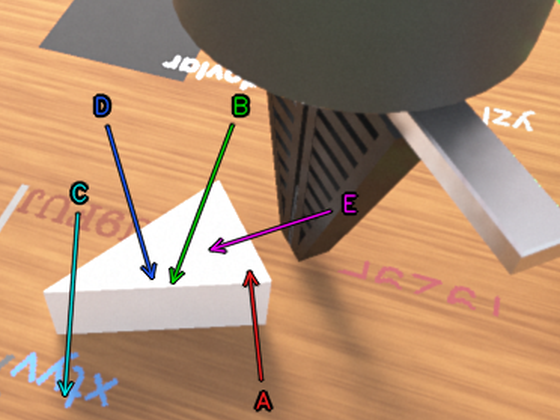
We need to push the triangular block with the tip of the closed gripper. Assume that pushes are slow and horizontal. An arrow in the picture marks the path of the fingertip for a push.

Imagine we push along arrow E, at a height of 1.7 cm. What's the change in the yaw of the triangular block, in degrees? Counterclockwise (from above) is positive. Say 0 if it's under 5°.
0

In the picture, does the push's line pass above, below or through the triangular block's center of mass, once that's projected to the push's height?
Through it

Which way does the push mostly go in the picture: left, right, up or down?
left

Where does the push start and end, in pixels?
From (330, 211) to (211, 249)
